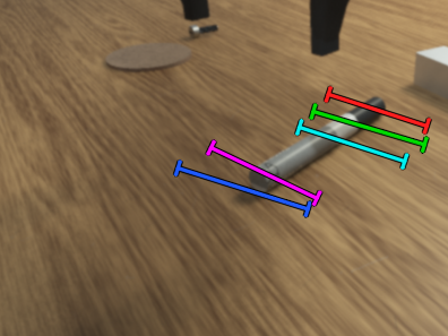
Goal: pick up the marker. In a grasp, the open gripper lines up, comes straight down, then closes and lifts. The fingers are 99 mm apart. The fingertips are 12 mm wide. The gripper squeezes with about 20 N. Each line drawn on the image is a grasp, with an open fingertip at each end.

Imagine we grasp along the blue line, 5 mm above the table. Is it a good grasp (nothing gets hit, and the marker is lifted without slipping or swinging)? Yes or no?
No
